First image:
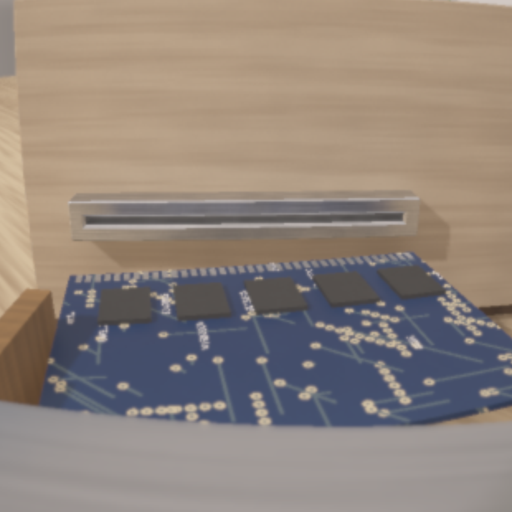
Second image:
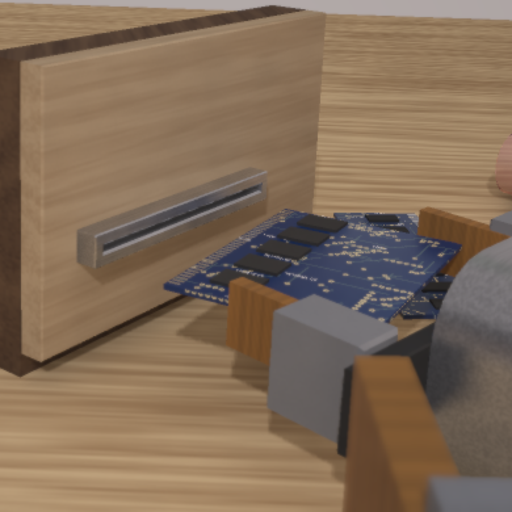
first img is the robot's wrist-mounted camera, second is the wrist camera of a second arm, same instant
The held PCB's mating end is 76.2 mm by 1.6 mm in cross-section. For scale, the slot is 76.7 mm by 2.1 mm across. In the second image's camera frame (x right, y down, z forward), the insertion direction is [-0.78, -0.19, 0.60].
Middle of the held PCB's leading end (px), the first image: (248, 268)
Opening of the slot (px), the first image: (245, 220)
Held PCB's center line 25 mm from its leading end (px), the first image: (272, 322)
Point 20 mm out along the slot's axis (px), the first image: (248, 253)
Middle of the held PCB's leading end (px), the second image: (229, 244)
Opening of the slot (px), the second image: (189, 215)
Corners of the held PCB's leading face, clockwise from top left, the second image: (166, 281), (282, 209), (282, 214), (166, 287)
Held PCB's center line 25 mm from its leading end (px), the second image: (307, 262)
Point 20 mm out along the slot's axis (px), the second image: (244, 231)
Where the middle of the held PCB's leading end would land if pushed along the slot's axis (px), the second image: (189, 232)
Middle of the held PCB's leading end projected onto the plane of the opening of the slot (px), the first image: (246, 242)

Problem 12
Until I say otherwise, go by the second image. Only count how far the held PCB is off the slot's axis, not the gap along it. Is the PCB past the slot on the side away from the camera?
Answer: Yes

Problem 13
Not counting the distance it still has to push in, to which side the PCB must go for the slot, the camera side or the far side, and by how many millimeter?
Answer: To the camera side, 2.4 mm.

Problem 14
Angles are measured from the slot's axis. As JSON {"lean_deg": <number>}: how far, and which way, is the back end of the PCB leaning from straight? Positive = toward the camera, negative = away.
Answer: {"lean_deg": -7}

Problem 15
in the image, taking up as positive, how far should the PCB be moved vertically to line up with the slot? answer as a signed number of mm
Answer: +5.0 mm

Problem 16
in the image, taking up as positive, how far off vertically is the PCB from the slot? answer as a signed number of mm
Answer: -5.0 mm

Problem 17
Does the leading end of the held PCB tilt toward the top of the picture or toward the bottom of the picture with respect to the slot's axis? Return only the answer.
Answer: Down

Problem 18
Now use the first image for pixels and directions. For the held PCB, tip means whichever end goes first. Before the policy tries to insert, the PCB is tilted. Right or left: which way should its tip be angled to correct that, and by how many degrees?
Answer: Right, 8 degrees

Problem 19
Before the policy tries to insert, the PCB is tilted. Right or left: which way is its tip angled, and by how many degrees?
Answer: Left, 8 degrees
